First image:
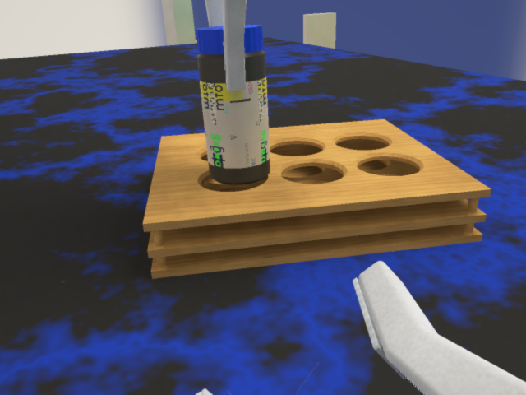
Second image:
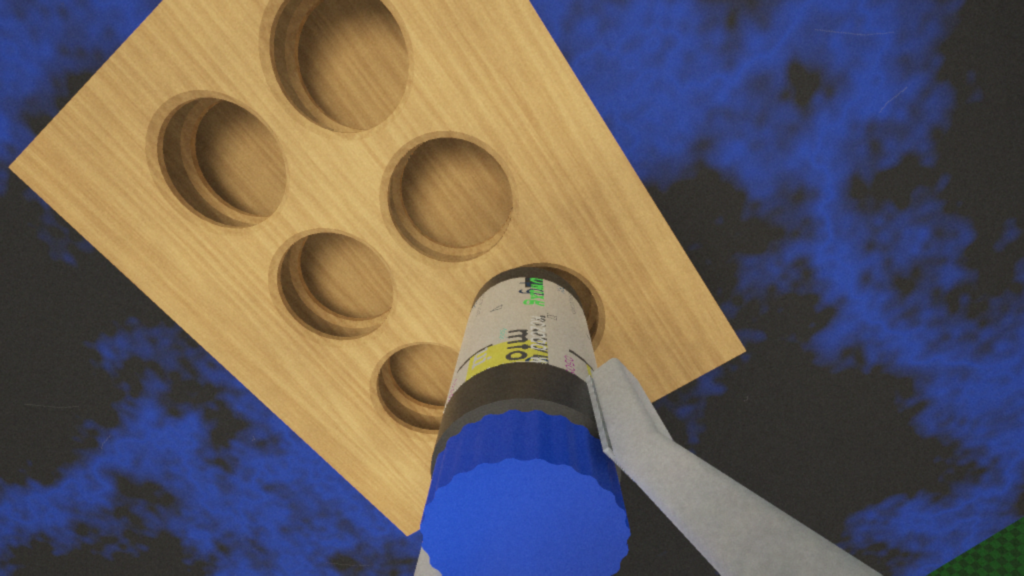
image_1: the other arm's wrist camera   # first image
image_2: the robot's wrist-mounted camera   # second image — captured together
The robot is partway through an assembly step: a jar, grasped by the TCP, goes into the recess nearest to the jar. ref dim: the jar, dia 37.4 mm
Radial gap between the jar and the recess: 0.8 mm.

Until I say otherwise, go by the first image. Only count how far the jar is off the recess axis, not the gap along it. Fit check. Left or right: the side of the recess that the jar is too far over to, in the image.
Right

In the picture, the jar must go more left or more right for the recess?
More left

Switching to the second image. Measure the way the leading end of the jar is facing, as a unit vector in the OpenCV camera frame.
[0.04, -0.39, 0.92]

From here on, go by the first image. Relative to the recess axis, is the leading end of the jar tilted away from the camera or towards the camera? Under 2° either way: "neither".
neither

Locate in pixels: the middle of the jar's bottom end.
(240, 174)

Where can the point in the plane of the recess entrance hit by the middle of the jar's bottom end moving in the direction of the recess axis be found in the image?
(240, 175)

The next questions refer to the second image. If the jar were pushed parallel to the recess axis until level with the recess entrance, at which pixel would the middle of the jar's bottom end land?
(527, 316)

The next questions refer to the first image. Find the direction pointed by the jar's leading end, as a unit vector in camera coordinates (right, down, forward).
[0.05, 0.91, 0.41]

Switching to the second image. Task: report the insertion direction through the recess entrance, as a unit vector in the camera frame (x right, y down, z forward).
[0.02, -0.37, 0.93]

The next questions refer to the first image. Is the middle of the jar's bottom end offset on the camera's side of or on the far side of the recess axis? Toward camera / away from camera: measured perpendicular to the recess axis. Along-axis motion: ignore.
far side

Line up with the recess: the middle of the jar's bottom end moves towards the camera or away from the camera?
towards

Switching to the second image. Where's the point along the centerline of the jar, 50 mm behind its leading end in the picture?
(525, 411)

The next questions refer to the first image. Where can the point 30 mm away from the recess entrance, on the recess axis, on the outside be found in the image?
(229, 129)

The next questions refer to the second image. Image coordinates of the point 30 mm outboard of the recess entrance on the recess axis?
(544, 370)

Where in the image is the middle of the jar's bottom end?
(527, 317)

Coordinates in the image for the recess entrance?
(541, 323)

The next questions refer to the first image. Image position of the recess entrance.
(233, 177)
